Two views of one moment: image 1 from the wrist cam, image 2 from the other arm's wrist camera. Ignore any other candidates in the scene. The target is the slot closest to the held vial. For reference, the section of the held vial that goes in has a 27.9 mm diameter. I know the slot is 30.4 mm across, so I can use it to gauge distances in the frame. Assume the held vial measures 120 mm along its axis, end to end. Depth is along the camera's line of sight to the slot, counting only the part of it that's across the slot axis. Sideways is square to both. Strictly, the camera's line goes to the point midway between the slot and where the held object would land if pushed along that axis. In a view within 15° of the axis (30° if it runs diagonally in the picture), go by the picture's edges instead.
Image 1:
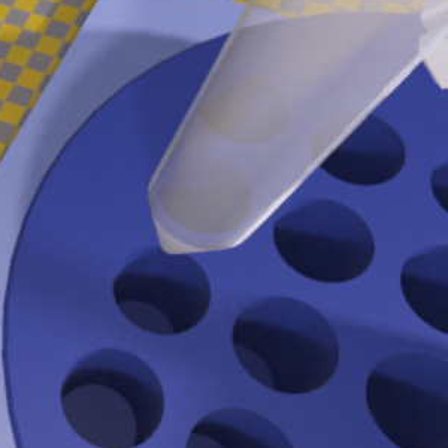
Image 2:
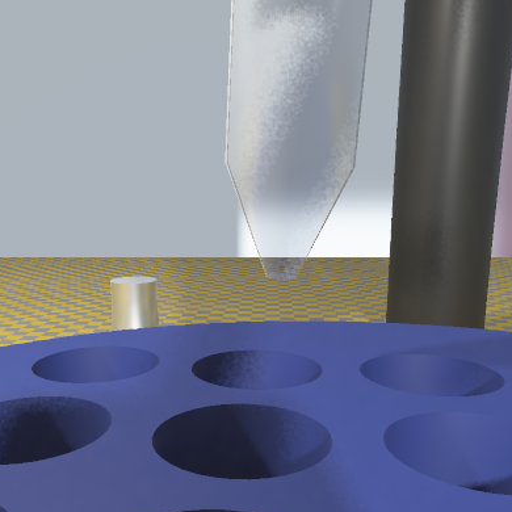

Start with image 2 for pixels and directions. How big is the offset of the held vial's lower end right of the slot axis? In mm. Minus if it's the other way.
5.5
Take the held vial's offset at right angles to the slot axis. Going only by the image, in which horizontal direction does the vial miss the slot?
Rightward
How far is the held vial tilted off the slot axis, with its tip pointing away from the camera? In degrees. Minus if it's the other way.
5
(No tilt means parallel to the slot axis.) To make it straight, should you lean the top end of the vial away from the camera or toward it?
away
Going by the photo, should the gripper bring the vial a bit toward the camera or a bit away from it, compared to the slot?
A bit toward the camera, 3.0 mm.
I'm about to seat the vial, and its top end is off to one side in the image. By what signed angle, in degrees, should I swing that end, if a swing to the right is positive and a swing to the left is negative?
-3°
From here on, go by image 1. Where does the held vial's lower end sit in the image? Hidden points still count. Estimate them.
(171, 243)
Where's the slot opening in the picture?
(161, 289)
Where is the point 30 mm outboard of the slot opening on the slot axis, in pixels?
(182, 250)
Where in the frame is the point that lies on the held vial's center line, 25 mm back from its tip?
(203, 200)
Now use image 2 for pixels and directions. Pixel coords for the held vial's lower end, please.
(281, 276)
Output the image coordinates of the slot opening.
(256, 367)
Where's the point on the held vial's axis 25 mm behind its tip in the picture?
(289, 164)
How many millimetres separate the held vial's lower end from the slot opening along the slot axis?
21.1 mm
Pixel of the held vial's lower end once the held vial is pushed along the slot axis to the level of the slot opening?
(279, 364)
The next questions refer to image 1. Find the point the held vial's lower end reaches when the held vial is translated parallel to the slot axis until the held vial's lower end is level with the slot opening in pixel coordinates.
(158, 271)
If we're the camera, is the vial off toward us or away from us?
away from us
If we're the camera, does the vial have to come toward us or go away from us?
toward us
